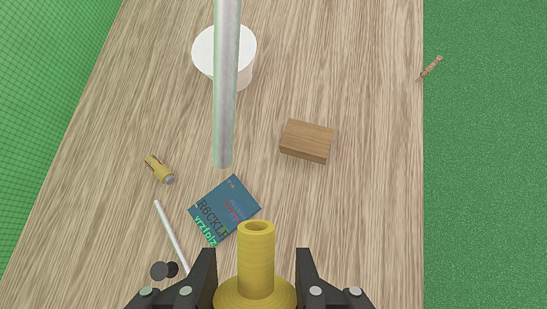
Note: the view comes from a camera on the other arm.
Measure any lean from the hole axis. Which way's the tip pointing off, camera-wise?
Away from the camera.
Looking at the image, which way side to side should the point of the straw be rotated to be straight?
Right
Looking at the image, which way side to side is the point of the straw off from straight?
Left
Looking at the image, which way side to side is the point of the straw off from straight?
Left
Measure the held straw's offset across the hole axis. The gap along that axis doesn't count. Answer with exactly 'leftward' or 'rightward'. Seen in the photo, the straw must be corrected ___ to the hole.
rightward
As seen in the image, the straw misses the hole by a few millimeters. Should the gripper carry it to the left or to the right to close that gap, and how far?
To the right, 15 mm
